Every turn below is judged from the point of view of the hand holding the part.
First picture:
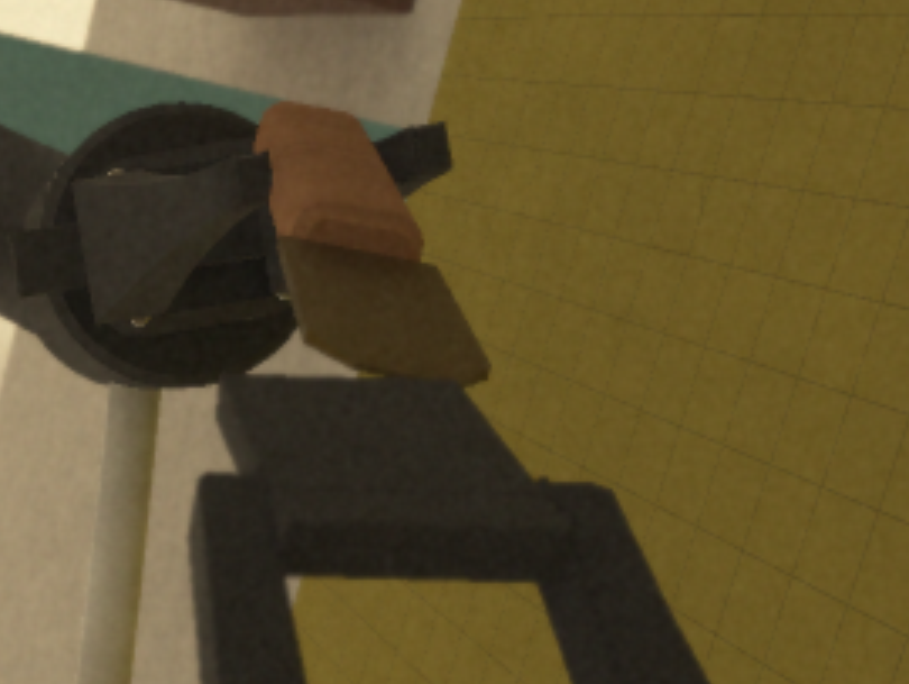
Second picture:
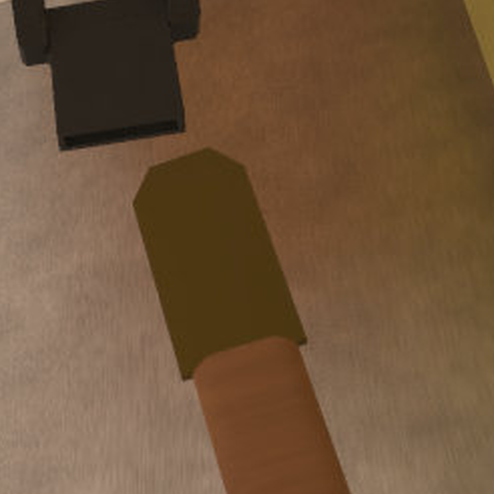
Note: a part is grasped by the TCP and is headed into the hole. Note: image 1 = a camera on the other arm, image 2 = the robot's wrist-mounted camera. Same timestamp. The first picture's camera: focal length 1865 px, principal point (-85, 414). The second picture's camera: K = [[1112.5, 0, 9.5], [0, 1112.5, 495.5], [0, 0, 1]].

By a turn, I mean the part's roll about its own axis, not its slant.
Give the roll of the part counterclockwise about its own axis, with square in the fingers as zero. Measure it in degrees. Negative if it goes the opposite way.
19

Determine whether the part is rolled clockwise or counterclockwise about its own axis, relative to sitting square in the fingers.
Counterclockwise

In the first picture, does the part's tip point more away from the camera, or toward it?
Toward
